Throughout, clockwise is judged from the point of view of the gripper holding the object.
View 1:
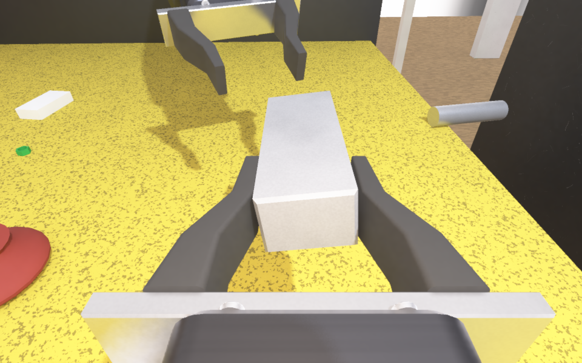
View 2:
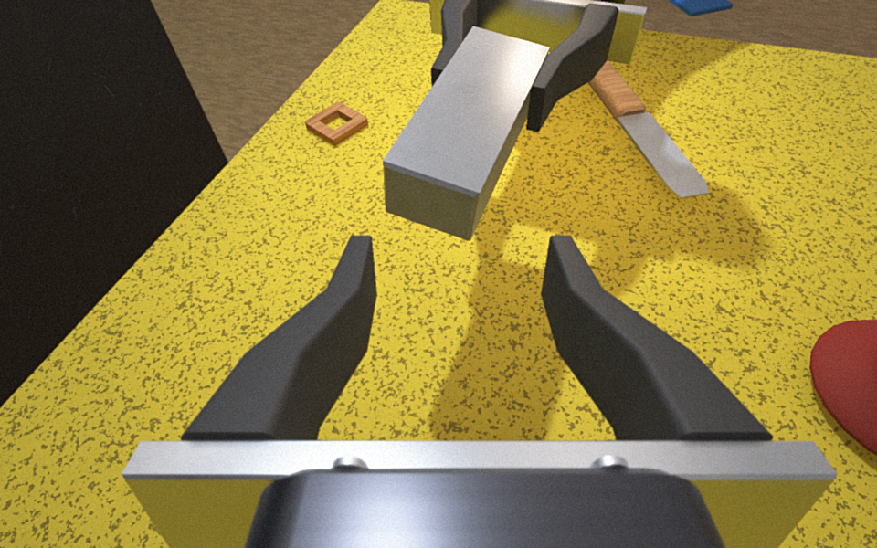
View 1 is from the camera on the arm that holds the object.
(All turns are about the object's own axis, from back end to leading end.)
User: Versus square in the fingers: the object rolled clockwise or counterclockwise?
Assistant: Counterclockwise

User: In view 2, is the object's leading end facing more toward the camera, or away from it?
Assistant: Toward
